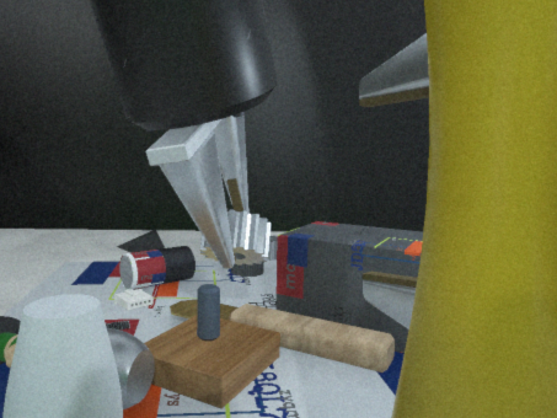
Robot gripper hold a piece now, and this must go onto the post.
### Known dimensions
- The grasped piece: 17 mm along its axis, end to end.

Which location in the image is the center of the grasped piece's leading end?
(233,255)
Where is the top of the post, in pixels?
(208,286)
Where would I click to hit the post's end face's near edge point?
(208,288)
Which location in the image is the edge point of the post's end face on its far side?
(208,283)
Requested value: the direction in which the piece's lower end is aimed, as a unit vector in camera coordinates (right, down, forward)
[-0.10, 0.91, -0.41]
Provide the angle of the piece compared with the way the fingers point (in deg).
49°
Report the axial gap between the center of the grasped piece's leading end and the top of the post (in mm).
13 mm
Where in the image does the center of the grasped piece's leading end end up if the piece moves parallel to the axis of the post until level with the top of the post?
(233,281)
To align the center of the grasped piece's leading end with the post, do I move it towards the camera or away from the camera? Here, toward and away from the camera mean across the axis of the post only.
towards
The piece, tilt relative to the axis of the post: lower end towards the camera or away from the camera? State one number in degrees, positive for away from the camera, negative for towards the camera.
-29
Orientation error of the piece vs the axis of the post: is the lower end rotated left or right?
left
